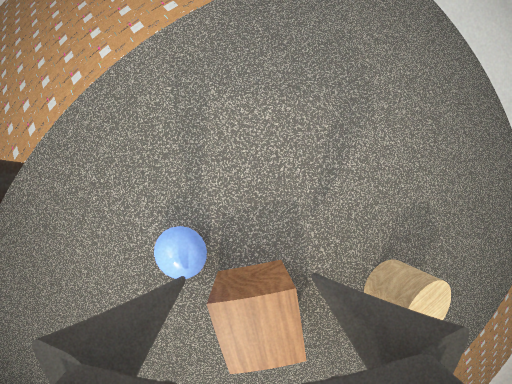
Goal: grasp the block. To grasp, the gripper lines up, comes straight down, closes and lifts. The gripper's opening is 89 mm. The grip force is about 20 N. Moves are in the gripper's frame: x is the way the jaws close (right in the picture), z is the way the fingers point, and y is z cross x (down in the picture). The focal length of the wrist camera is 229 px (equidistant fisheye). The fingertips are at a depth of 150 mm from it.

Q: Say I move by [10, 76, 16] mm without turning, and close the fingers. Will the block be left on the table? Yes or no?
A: Yes
